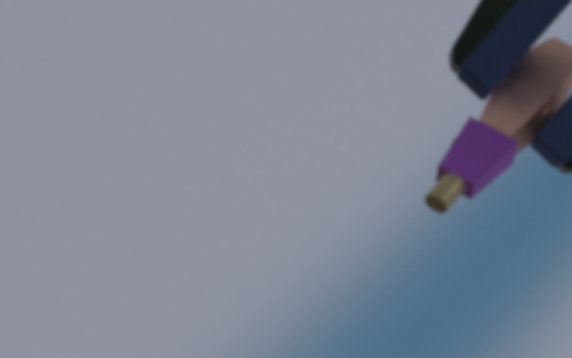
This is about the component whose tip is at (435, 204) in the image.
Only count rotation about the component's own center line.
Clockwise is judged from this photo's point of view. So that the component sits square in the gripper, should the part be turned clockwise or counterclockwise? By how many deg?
clockwise, 21°
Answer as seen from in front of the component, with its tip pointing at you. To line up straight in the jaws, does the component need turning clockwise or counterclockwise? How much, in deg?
clockwise, 21°
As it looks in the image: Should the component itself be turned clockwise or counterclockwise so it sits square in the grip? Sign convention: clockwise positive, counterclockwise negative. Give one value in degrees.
21
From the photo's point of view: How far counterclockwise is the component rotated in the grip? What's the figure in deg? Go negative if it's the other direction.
21
